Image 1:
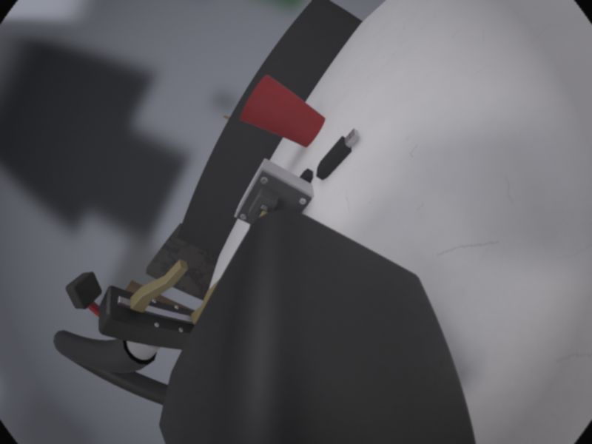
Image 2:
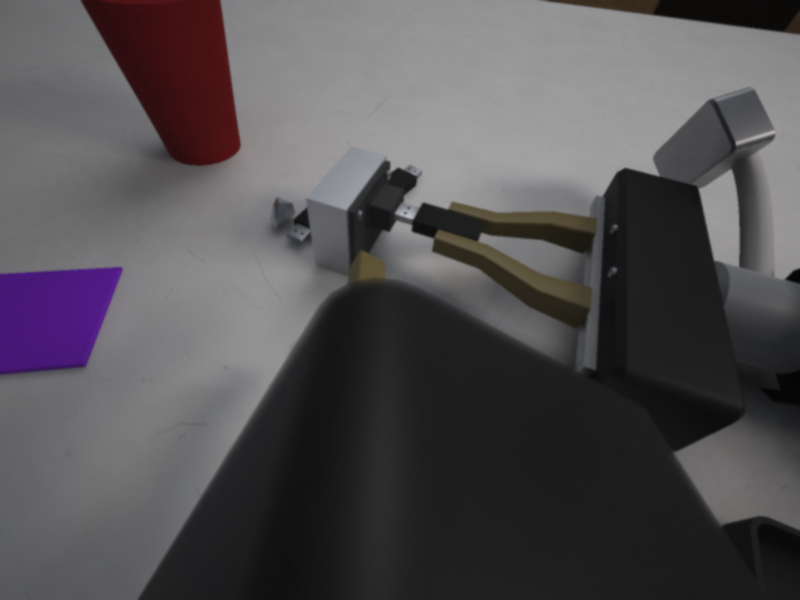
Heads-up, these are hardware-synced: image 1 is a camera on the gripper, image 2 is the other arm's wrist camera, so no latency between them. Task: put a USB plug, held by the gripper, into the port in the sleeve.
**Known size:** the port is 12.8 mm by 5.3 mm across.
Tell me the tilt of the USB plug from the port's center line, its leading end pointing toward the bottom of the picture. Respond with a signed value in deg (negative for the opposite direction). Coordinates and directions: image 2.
0

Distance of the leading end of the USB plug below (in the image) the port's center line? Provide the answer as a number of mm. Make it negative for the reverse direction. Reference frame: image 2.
0.0
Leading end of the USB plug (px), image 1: x=261, y=210
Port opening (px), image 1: x=261, y=210
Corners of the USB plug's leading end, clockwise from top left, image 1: x=262, y=203, x=267, y=206, x=260, y=217, x=256, y=214
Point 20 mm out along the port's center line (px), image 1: x=258, y=224
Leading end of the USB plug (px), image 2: x=397, y=210
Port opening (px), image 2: x=397, y=210
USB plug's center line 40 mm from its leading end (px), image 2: x=463, y=230
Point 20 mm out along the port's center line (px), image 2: x=429, y=220
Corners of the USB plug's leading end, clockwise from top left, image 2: x=401, y=202, x=400, y=208, x=393, y=220, x=394, y=213
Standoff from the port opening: 0.2 mm
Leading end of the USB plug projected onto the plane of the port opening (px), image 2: x=397, y=210
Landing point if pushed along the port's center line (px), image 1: x=261, y=210
